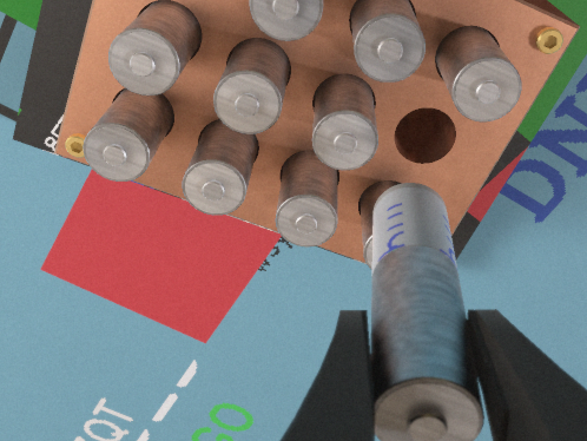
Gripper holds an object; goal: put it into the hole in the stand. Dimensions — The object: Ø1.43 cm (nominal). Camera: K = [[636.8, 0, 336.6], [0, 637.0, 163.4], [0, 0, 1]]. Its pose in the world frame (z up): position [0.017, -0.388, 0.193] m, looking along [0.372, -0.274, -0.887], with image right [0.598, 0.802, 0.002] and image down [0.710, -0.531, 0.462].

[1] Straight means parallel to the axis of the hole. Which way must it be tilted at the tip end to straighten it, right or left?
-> left
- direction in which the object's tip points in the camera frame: [0.06, -0.45, 0.89]
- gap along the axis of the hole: 39.0 mm
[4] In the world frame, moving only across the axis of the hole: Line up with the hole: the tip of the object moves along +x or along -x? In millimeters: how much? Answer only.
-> +x, 6.0 mm
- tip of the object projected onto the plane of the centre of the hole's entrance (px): [393, 130]
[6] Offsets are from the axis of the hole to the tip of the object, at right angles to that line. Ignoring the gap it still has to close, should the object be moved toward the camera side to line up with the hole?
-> No
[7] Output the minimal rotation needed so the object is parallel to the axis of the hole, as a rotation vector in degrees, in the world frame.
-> [-2, 3, 0]
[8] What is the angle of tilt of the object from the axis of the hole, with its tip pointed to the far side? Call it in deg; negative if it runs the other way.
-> 2
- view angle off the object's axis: 31°
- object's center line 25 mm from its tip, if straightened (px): [425, 296]
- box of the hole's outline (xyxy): [394, 107, 455, 163]
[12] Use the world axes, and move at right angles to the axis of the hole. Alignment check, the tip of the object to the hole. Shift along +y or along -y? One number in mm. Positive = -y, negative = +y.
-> -5.5
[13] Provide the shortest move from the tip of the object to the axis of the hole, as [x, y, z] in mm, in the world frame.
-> [6.0, 5.5, 0.0]
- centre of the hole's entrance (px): [425, 136]
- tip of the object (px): [409, 213]
